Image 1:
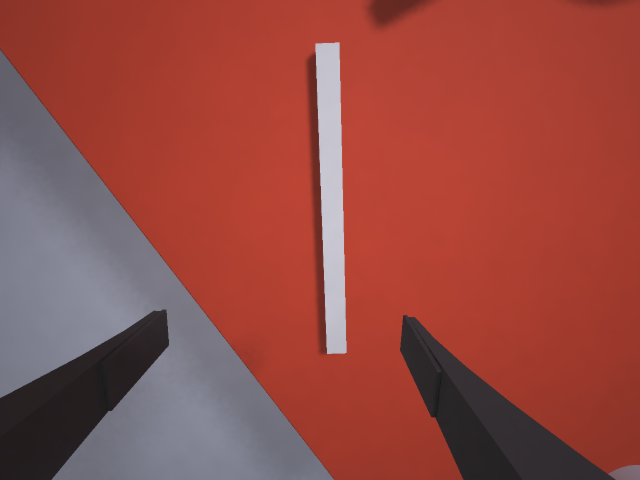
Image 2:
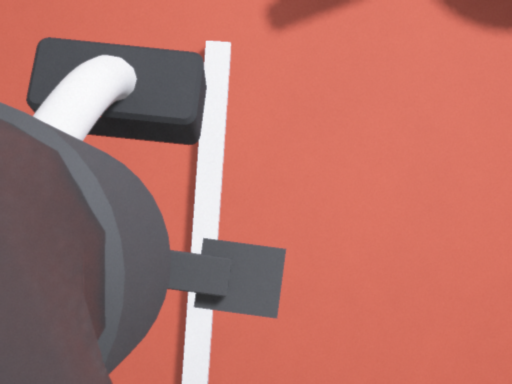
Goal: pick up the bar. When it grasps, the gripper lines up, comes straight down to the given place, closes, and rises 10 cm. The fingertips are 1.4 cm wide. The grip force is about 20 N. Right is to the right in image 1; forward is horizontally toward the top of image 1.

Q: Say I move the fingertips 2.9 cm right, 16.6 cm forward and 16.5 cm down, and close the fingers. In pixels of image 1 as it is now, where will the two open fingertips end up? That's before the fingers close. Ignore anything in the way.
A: (287, 19) and (394, 23)

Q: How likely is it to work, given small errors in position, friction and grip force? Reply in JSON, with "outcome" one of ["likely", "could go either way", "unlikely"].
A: {"outcome": "unlikely"}
